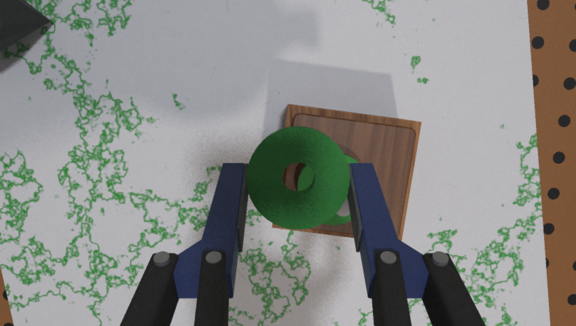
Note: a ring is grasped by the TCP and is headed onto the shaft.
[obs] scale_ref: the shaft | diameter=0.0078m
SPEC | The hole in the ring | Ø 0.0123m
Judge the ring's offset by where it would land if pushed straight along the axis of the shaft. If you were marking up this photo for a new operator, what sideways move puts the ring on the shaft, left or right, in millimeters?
Right, 20.3 mm
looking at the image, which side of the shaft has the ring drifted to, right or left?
left
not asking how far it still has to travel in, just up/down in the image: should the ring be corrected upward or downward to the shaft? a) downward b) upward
a
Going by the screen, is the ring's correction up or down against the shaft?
The correction is down on the screen.
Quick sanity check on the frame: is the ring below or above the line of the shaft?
Above
